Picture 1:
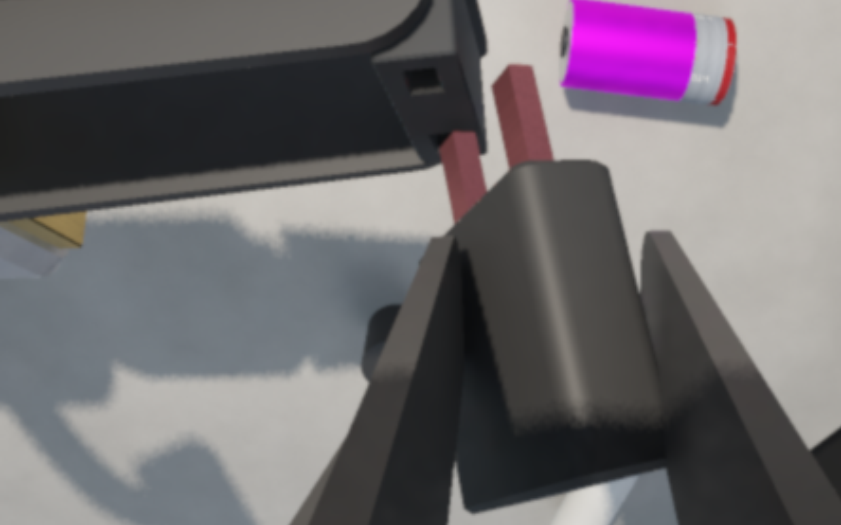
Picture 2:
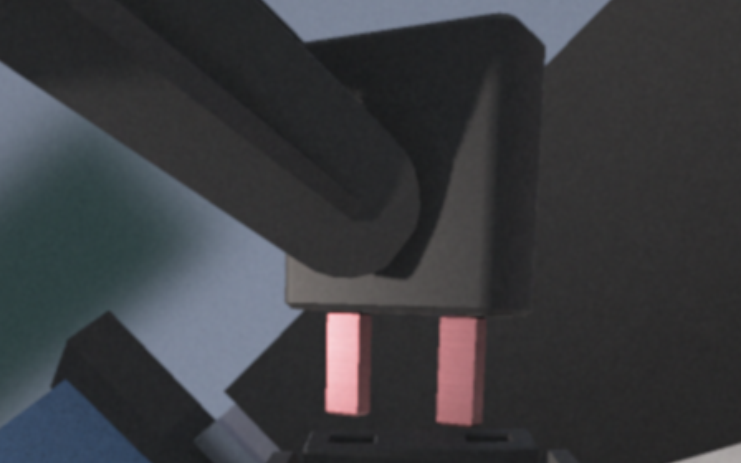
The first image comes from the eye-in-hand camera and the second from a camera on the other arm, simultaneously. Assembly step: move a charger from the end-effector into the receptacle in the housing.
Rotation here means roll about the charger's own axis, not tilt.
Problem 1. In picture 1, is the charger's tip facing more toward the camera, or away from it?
away
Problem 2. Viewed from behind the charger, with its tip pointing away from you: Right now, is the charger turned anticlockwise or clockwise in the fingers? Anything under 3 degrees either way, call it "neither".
clockwise
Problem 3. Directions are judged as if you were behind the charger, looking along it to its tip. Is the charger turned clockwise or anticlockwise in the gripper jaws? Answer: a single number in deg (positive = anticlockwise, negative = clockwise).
-26.7
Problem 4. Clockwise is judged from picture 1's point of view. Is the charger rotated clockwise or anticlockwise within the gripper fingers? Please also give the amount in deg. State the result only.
26.7 degrees clockwise
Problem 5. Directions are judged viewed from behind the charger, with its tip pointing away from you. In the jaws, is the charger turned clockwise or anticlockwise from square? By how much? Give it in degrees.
26.7 degrees clockwise
